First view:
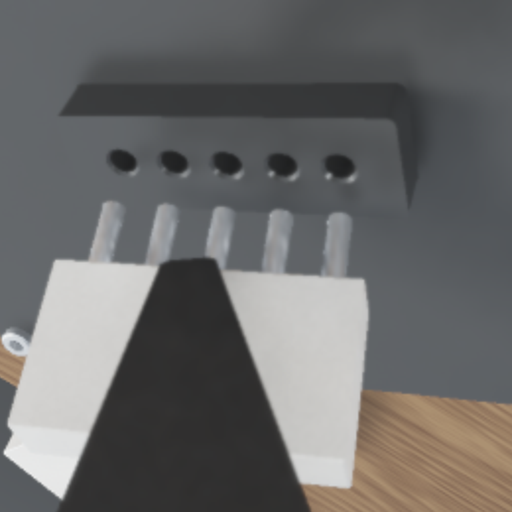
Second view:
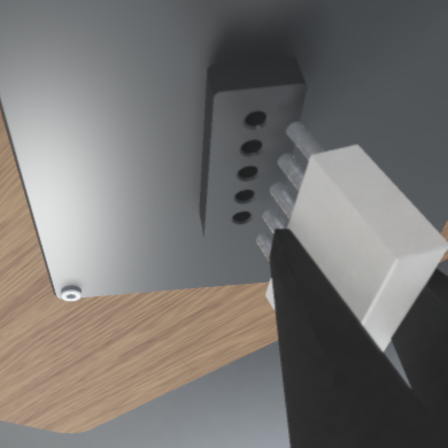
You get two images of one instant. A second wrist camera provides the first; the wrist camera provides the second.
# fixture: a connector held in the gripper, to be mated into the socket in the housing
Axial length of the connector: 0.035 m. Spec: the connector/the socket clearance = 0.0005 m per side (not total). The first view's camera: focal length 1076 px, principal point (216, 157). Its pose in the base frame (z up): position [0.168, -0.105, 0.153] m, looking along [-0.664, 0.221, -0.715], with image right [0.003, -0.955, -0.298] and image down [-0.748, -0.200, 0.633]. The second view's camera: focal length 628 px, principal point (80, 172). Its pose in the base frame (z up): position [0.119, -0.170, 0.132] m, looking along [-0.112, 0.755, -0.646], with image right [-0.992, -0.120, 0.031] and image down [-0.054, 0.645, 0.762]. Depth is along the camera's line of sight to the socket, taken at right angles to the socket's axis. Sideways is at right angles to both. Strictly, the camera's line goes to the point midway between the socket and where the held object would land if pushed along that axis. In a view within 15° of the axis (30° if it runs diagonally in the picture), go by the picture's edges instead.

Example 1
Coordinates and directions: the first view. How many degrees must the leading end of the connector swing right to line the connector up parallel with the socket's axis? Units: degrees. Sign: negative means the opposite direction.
11
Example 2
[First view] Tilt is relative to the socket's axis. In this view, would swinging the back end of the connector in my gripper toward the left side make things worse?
No
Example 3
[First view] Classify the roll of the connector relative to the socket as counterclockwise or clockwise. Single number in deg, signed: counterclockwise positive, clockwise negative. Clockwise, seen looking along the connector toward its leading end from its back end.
-6
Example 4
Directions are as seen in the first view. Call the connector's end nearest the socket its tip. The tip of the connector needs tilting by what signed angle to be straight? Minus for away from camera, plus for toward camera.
-11°
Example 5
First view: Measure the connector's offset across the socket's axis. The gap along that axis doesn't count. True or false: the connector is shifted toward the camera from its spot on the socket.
False
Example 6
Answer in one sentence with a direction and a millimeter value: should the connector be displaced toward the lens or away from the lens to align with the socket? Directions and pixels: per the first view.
It should be displaced 4.2 mm toward the lens.
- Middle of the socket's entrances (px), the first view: (226, 165)
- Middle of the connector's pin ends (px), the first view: (224, 213)
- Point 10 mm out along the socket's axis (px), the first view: (204, 214)
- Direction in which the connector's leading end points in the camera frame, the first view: [0.17, -0.81, 0.56]
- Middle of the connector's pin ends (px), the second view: (276, 187)
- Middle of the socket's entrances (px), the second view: (248, 173)
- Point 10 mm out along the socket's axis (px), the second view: (258, 211)
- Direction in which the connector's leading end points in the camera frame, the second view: [-0.28, -0.67, 0.69]
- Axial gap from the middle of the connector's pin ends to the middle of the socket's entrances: 4.3 mm
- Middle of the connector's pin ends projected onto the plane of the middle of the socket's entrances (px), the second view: (271, 171)
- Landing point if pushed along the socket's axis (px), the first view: (233, 192)
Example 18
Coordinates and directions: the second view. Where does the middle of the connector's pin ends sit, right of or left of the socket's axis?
Right
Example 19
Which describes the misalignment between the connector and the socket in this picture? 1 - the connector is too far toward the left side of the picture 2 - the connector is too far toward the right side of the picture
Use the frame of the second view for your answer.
2
